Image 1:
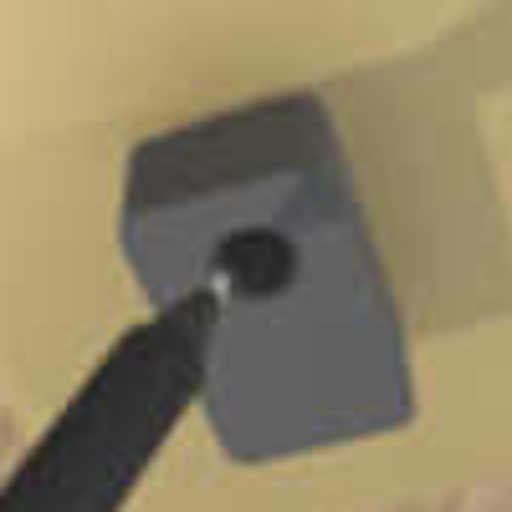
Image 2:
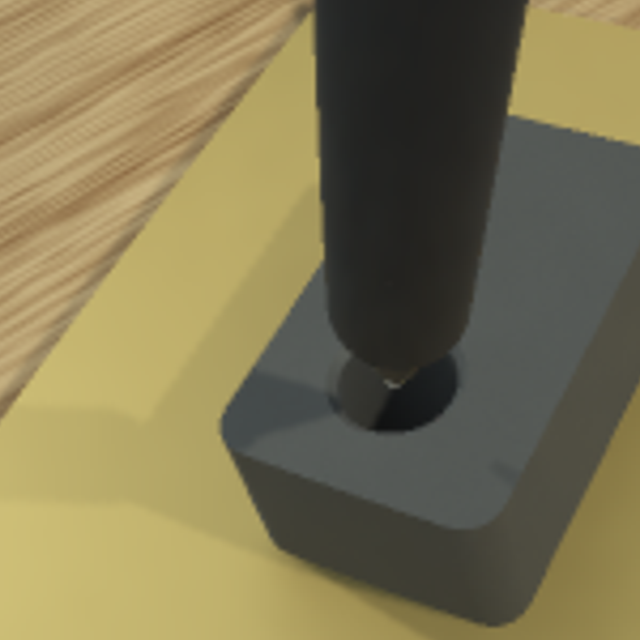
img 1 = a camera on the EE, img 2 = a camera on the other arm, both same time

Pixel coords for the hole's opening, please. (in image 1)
(255, 267)

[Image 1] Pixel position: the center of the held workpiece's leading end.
(223, 276)

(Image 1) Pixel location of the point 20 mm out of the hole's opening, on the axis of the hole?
(257, 349)

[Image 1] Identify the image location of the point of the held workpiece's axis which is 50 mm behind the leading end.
(75, 479)

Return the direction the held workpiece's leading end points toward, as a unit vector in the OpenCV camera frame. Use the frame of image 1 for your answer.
[0.36, -0.46, 0.81]

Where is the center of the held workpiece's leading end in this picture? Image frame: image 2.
(394, 383)

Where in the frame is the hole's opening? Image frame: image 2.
(396, 376)

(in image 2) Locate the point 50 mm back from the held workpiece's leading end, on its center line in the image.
(407, 176)

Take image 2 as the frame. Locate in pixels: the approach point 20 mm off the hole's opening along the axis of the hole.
(360, 261)

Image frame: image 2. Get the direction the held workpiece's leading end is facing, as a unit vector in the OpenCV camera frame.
[-0.14, 0.44, 0.89]

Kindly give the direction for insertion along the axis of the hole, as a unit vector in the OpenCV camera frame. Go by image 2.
[0.08, 0.69, 0.72]

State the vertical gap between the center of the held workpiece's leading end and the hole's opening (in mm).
6.7 mm

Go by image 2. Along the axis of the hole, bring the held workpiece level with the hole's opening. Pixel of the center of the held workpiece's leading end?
(405, 418)

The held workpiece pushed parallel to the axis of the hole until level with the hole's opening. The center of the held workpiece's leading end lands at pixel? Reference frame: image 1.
(223, 250)

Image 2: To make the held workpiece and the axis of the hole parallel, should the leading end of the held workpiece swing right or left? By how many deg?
right, 6 deg

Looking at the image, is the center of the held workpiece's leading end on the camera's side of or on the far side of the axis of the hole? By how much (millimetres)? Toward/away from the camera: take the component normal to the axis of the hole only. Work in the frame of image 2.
camera's side, 6.0 mm

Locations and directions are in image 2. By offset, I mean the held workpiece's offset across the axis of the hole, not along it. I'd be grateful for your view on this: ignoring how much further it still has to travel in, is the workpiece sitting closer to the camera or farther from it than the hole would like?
closer

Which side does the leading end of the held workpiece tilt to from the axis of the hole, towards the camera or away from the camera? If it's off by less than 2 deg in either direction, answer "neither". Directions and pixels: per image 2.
away

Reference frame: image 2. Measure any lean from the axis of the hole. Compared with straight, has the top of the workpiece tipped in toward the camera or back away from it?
It has tipped 20 degrees in toward the camera.
